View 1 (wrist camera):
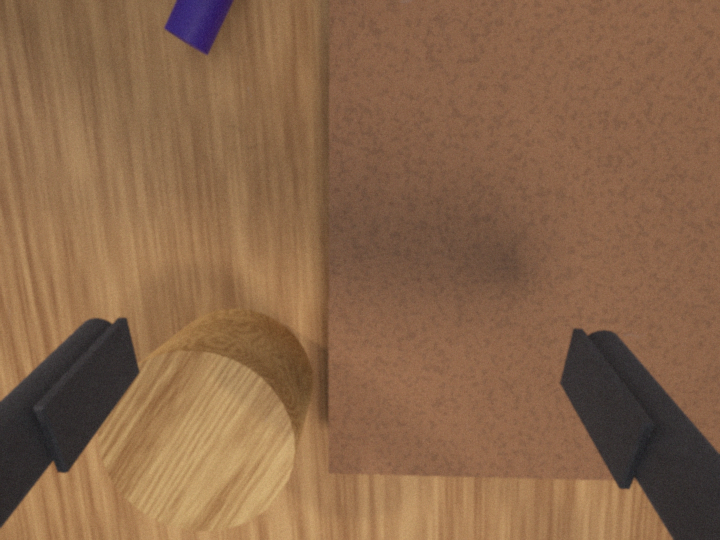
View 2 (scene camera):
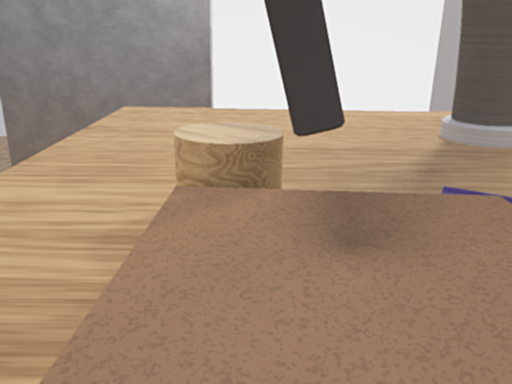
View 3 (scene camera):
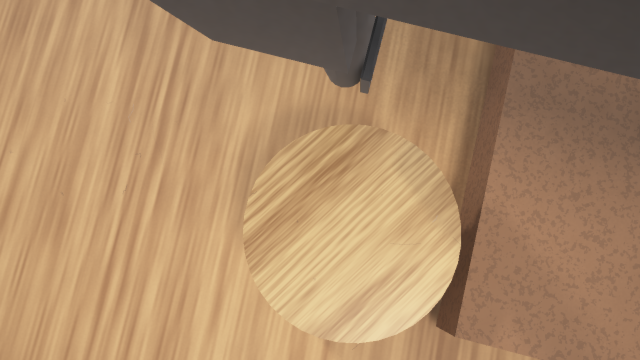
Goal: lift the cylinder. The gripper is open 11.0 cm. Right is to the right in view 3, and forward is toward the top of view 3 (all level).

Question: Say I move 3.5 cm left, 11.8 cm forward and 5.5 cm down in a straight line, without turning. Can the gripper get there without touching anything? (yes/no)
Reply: no
